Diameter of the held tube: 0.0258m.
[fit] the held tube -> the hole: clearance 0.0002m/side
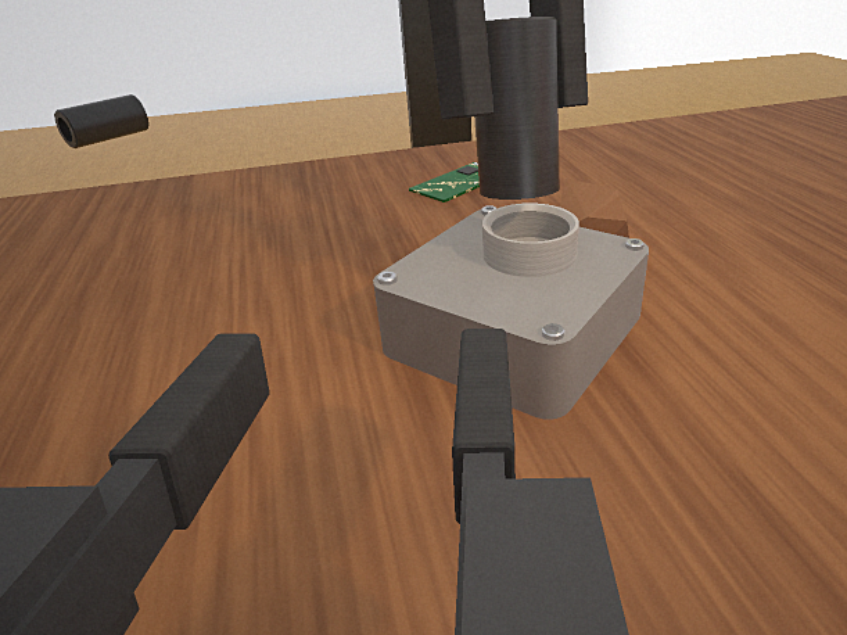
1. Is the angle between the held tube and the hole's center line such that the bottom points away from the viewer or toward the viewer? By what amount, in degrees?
9.5° toward
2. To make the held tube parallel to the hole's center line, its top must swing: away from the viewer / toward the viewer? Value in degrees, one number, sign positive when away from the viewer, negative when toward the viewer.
-9.5
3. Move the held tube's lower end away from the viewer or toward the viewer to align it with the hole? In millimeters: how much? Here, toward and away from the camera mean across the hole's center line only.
0.8 mm toward
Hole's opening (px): (530, 222)
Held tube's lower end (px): (519, 190)
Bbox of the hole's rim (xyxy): [491, 206, 570, 239]
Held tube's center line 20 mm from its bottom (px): (516, 126)
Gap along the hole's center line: 10.7 mm
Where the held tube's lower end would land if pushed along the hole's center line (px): (519, 220)
